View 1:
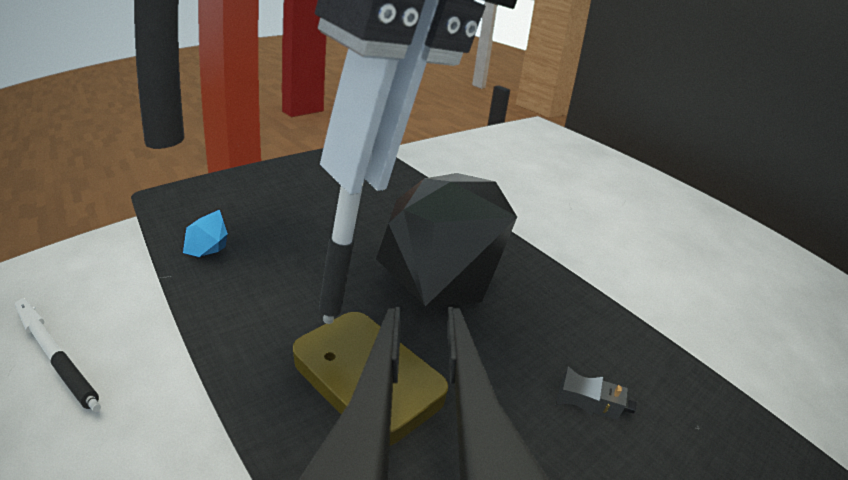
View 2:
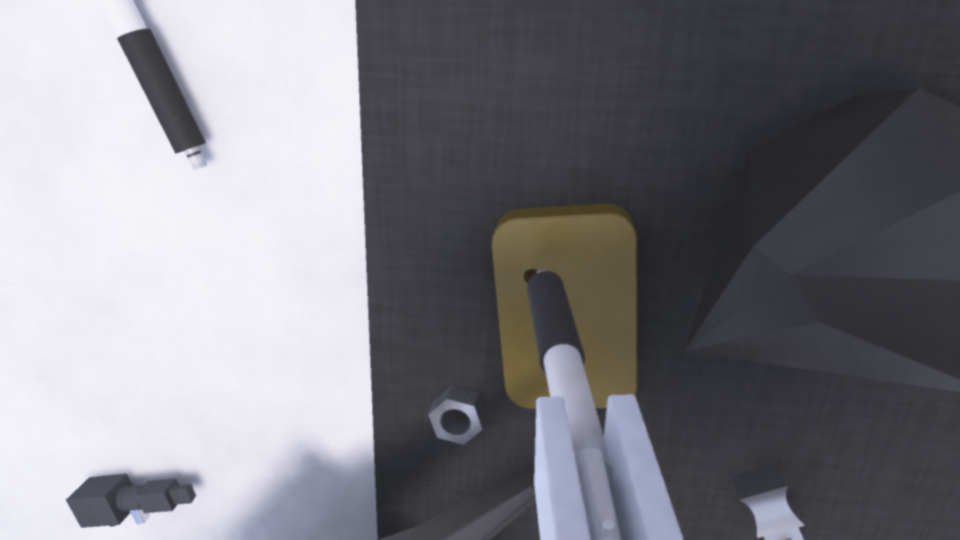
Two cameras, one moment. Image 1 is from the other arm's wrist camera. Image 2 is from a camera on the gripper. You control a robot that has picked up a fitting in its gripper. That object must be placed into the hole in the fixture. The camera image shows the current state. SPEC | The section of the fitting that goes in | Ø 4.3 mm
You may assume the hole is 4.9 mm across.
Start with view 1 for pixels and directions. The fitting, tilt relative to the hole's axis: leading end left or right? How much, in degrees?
Left, 8°

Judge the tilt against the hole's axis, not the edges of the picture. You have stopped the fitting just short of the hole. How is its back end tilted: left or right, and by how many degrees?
Right, 8°

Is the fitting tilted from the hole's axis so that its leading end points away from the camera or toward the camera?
Toward

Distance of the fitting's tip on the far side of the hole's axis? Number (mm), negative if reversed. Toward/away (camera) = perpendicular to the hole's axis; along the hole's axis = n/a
7.0

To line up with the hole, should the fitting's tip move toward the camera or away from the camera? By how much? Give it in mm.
Toward, 7.0 mm
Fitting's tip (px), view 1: (328,320)
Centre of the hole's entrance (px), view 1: (330,356)
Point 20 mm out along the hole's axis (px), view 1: (328,322)
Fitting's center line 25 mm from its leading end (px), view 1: (336,272)
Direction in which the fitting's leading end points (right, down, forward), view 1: [-0.24, 0.84, 0.48]
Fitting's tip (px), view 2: (542,276)
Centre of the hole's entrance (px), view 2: (532,276)
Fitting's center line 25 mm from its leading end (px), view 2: (553,323)
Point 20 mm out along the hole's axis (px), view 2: (528,306)
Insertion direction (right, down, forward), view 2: [0.13, -0.37, 0.92]
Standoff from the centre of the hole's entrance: 14.5 mm
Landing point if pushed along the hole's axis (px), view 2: (544,257)
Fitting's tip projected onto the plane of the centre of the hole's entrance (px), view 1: (329,344)
